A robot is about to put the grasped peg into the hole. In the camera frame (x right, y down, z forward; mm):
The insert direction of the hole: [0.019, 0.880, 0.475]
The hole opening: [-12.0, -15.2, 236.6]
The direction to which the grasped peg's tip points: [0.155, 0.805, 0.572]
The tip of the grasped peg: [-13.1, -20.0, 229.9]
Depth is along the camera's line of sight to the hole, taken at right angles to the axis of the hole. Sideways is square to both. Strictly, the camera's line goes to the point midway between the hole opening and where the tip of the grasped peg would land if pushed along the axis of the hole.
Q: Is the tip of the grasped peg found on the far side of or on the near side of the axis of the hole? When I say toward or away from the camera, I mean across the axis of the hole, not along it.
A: Near side
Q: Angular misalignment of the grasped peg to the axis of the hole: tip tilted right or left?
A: Right
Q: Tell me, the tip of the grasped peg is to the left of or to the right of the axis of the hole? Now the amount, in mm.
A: Left, 1.2 mm
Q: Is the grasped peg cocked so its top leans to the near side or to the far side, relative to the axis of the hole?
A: Near side
